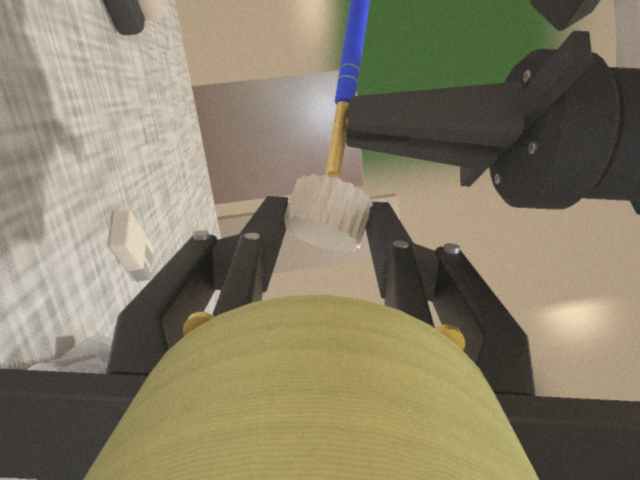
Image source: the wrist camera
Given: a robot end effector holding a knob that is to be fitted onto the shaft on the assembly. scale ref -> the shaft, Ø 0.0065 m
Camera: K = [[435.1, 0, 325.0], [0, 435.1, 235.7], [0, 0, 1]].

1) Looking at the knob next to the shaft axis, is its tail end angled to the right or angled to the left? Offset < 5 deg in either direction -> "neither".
Left
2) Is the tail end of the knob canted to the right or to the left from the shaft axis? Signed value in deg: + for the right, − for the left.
-9.3
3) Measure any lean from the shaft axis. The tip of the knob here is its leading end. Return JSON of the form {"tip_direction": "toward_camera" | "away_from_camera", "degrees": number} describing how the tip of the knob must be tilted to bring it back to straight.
{"tip_direction": "toward_camera", "degrees": 4.8}
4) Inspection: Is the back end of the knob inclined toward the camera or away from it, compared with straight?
The back end is inclined 4.8° toward the camera.
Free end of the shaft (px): (332, 176)
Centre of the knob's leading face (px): (334, 195)
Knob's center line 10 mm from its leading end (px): (327, 216)
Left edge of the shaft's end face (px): (327, 175)
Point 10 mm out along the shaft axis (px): (329, 198)
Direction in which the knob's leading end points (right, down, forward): [0.30, -0.90, 0.31]
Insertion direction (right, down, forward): [0.15, -0.96, 0.23]
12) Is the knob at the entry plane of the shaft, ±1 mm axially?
No
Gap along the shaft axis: 0.0083 m
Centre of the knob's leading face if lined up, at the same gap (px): (330, 194)
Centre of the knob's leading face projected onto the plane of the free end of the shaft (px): (337, 176)
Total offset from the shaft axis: 0.0019 m
